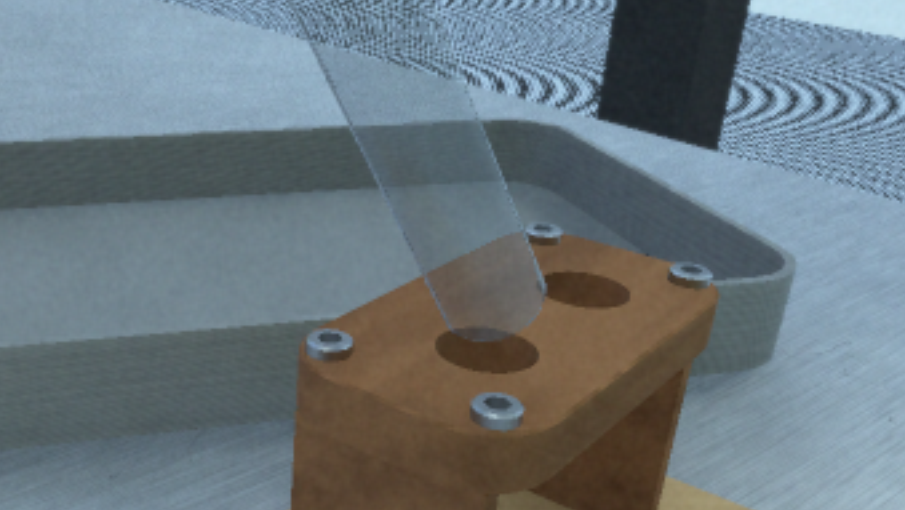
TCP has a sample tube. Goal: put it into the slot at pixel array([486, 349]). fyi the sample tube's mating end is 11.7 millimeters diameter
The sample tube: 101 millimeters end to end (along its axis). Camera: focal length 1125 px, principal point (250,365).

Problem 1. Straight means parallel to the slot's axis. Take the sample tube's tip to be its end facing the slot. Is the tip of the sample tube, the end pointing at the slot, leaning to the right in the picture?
Yes
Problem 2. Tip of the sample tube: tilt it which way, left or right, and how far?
23° to the left
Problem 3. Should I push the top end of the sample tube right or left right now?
Right
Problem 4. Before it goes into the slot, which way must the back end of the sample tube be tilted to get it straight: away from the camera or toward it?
The back end must be tilted 21° away from the camera.
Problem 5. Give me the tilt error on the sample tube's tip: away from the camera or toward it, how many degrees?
Away from the camera, 21°
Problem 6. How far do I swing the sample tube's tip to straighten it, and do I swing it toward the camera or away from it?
21°, toward the camera
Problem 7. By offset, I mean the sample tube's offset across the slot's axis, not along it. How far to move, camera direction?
10.7 mm away from the camera.
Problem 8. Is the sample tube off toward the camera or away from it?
toward
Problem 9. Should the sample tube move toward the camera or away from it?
away
